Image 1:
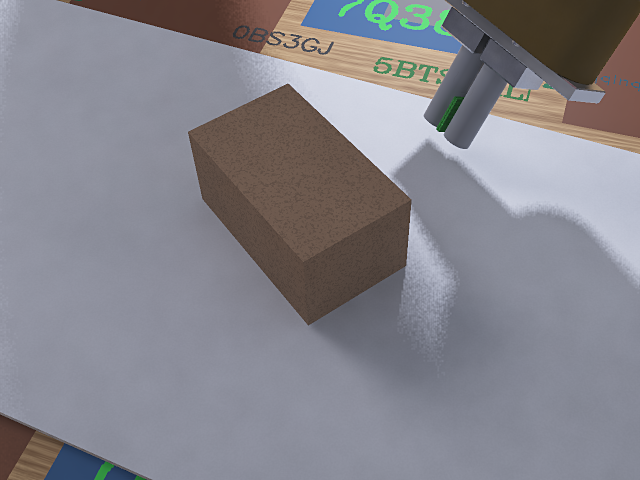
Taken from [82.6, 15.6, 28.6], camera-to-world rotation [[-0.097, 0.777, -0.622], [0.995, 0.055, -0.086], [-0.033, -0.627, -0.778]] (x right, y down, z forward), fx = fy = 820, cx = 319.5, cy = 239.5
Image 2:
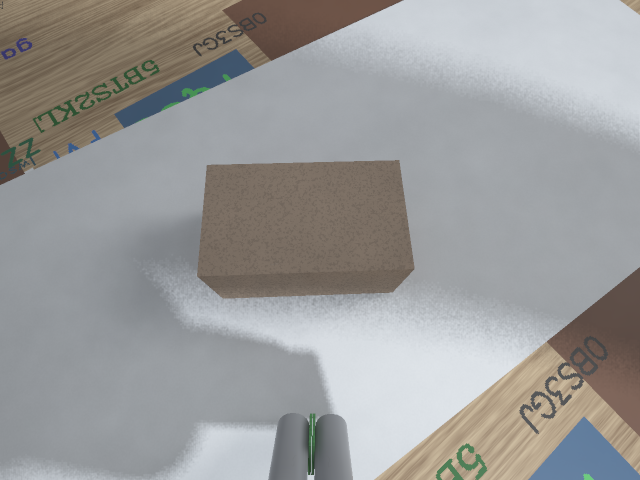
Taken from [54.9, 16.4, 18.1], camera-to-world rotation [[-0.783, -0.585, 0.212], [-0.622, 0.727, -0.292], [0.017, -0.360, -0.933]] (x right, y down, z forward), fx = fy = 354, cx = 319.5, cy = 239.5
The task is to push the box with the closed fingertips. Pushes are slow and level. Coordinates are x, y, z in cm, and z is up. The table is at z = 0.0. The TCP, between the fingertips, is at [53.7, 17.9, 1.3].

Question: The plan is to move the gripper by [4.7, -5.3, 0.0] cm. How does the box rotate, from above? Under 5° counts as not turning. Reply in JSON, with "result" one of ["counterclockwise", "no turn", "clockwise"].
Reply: {"result": "no turn"}

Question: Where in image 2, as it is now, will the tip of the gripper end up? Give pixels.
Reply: [306, 266]

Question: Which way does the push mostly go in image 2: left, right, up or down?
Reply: up

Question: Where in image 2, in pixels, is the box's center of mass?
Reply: [306, 233]

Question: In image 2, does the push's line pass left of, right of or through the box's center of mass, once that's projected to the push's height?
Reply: Through it
